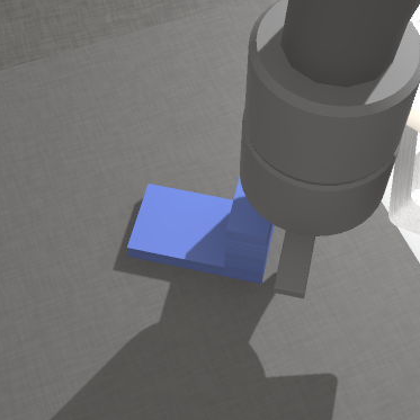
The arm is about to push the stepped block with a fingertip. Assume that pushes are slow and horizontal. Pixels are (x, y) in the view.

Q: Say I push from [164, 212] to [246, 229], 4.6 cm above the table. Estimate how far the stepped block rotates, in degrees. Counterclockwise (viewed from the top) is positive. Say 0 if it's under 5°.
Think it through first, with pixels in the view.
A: In the view, it goes mostly right.
The center of mass is at [228, 225]. Projected to the push's height, it's at [229, 201].
The push's line passes below the center of mass.
Pushing right, below the center of mass, turns it counterclockwise.
Answer: 15
